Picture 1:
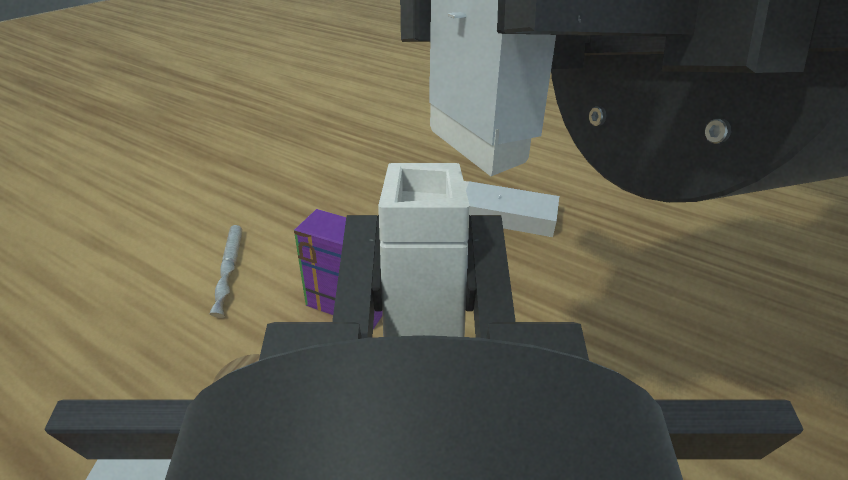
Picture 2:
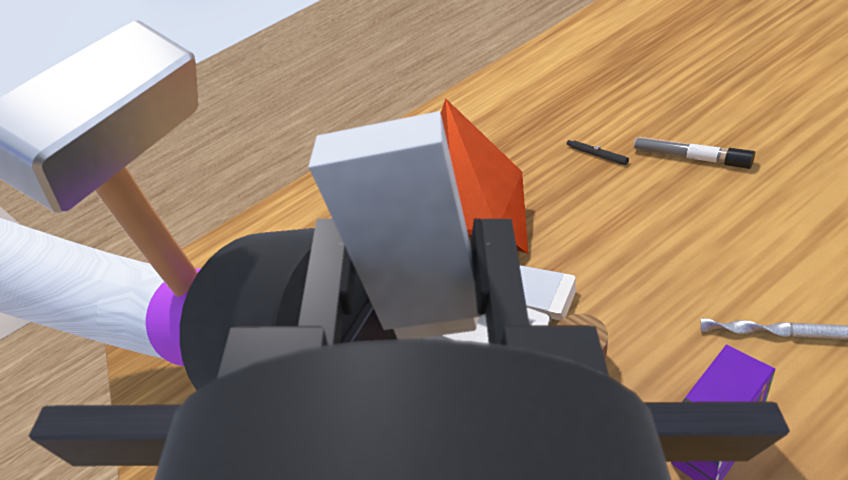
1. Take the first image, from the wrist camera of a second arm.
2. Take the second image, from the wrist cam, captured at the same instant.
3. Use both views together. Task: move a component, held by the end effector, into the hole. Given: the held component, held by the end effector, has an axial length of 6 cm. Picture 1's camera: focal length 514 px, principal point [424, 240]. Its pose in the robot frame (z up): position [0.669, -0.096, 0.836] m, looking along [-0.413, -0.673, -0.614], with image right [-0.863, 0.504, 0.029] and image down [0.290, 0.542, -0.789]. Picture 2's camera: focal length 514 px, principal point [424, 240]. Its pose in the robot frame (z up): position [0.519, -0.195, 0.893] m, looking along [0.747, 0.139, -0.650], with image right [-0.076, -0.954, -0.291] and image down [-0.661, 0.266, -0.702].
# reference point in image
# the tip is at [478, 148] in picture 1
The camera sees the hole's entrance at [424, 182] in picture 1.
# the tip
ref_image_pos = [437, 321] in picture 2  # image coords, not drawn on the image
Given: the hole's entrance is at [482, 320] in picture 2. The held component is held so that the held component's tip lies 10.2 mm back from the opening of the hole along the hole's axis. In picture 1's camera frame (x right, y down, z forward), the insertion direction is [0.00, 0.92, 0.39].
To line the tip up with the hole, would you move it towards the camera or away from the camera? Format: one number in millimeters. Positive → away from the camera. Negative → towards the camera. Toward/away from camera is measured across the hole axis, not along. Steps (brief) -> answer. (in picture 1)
Picture 1: tip at [478, 148], hole at [424, 182]
Picture 2: tip at [437, 321], hole at [482, 320]
Let g be the gap along the axis, d the offset away from picture 1's camera, and s the offset to the right in picture 1
s ≈ 12.0 mm
In picture 1 it looks 7.2 mm out along the axis: 0.96 g + 0.29 d - 0.01 s = 7.2
In picture 2 it looks -12.2 mm across the axis (right is positive): 0.93 d - 0.36 s = -12.2
Solving: g = 10.2 mm, d = -8.5 mm
Answer: 8.5

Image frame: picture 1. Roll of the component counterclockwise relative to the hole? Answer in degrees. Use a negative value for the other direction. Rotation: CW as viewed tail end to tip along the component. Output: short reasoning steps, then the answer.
Across its tip, its midline runs from [459, 151] to [498, 144]
Matched to the hole, that would run from [456, 147] to [501, 148]
So it's rolled about 26° counterclockwise
Answer: 26

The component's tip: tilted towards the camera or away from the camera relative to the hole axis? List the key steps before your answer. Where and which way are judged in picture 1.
If it were straight, the component would be seen about 77° from end-on
It's seen about 67° from end-on
Its tail end leans 77 - 67 = 10° towards the camera, so its tip points away from the camera
Answer: away
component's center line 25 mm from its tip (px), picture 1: [488, 21]
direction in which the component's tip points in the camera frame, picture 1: [-0.01, 0.83, 0.55]
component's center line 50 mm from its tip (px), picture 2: [388, 177]
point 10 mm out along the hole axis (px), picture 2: [483, 300]
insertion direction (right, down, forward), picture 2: [0.05, 0.67, 0.74]
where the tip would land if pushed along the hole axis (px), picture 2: [438, 341]
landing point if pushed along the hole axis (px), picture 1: [476, 194]

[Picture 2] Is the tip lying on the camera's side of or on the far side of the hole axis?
camera's side

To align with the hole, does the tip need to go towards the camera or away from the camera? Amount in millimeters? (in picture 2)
away, 7.3 mm

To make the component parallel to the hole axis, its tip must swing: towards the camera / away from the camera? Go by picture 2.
away

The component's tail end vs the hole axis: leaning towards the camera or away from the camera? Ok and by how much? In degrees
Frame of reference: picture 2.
away, 3°
